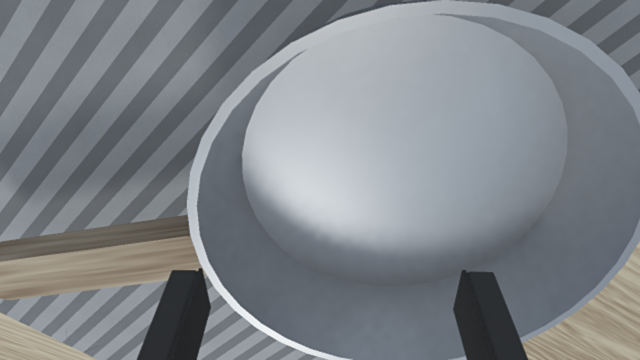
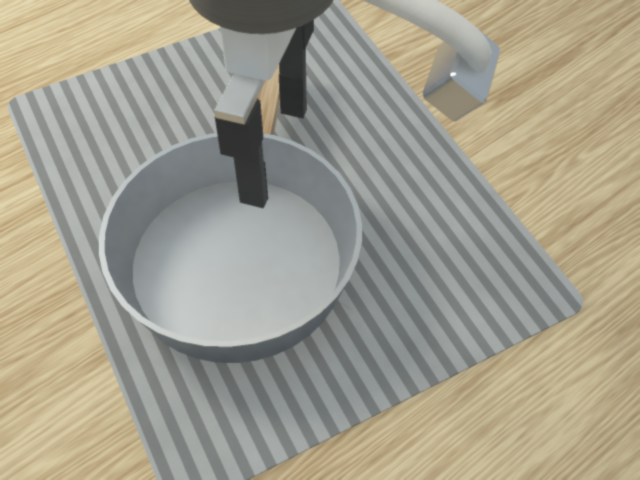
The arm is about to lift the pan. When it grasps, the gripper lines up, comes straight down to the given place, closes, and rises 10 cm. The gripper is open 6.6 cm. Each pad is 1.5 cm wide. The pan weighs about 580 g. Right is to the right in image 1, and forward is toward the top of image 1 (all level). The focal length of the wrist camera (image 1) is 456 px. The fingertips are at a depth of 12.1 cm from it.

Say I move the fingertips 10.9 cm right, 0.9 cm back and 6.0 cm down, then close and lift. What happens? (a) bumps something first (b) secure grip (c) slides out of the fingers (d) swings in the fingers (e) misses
d
